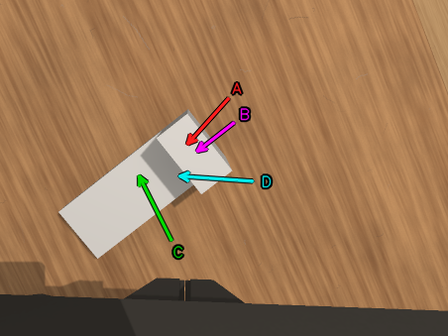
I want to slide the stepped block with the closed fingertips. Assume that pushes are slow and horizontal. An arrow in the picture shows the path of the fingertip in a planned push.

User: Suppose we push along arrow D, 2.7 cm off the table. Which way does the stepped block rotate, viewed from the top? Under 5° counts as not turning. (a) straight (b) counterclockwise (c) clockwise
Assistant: b
